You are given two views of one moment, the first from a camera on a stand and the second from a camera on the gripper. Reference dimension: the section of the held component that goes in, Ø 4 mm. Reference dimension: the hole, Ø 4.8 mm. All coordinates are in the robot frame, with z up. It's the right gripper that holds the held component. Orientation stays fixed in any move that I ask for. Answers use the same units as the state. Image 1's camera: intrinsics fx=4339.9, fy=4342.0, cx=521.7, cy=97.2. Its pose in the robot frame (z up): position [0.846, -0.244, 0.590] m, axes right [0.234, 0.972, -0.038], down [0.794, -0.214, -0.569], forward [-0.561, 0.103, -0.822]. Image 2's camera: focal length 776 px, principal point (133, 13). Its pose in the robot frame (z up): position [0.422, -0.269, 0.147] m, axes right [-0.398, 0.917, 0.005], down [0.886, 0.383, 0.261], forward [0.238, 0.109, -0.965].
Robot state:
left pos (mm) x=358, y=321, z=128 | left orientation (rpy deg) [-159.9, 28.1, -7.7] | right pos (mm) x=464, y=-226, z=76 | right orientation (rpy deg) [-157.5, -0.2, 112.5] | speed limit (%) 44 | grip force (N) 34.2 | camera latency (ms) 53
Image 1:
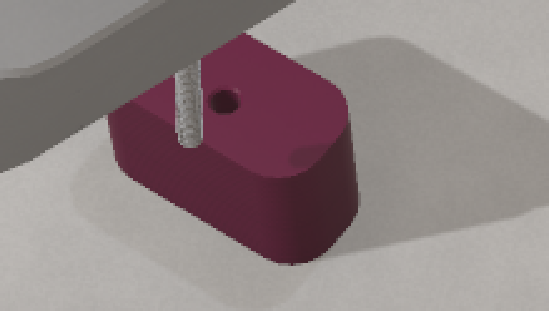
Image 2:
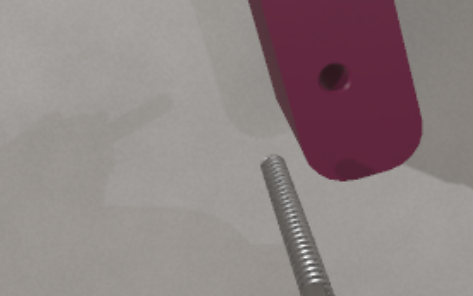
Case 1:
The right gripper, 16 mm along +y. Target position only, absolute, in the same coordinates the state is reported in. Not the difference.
x=464, y=-210, z=76

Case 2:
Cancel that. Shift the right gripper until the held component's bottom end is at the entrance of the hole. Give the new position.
x=450, y=-219, z=64
